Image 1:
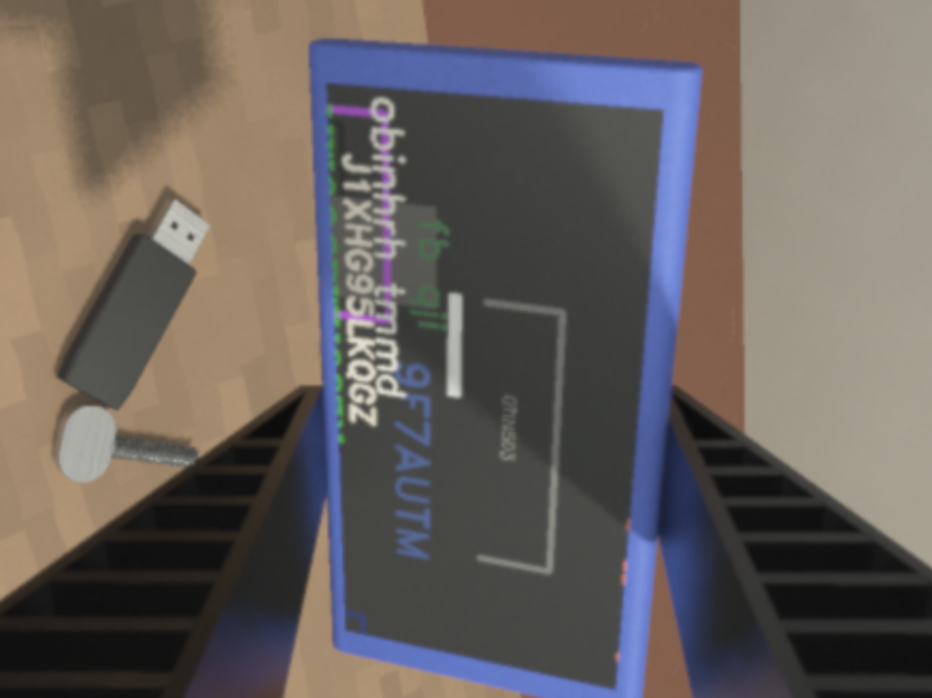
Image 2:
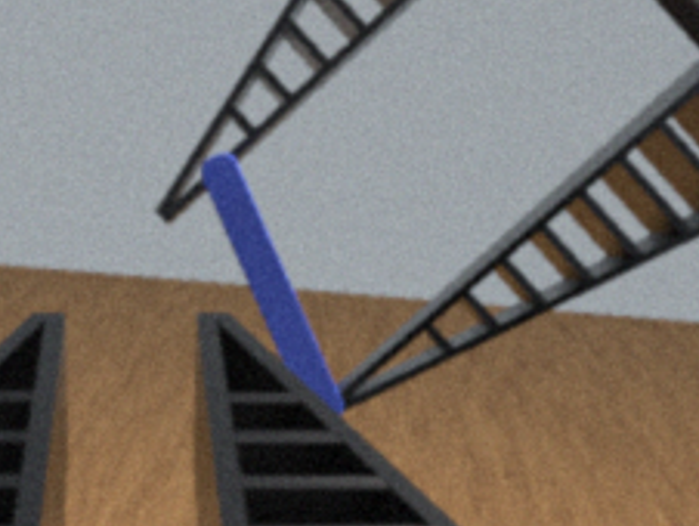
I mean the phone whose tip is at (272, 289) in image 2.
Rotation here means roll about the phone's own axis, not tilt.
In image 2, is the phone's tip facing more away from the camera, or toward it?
toward
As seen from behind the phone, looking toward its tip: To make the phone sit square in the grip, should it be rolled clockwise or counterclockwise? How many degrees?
18 deg clockwise
